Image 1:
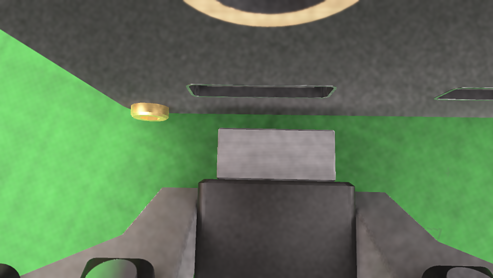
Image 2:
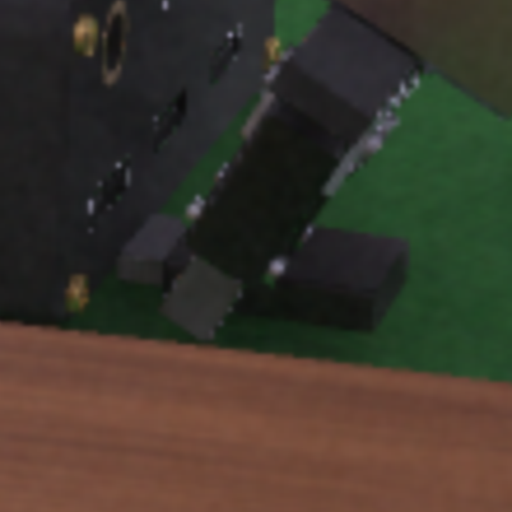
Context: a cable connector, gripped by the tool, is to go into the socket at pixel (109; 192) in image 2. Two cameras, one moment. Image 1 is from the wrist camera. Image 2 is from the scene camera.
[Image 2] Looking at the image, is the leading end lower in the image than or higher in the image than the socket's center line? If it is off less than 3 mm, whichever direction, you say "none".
Lower
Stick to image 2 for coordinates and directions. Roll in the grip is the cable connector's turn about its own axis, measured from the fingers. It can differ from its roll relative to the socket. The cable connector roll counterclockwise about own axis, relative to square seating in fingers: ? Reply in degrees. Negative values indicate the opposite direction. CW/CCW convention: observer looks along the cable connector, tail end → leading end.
0.8
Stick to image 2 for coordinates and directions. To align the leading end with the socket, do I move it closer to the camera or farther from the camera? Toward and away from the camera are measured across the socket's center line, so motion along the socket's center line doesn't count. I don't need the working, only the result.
Closer
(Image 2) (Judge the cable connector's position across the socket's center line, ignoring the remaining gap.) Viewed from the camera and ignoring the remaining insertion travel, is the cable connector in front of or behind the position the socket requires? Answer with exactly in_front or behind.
behind
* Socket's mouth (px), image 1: (260, 91)
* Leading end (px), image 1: (275, 130)
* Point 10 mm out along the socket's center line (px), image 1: (259, 167)
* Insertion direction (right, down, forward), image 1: [0.02, -0.99, 0.14]
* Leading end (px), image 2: (134, 246)
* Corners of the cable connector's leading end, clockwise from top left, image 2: (152, 212), (150, 239), (117, 280), (118, 253)
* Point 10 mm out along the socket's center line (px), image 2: (171, 201)
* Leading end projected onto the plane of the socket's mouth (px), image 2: (112, 242)
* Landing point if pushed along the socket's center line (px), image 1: (275, 108)
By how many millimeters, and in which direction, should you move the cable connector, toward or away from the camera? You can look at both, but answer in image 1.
9.6 mm toward the camera
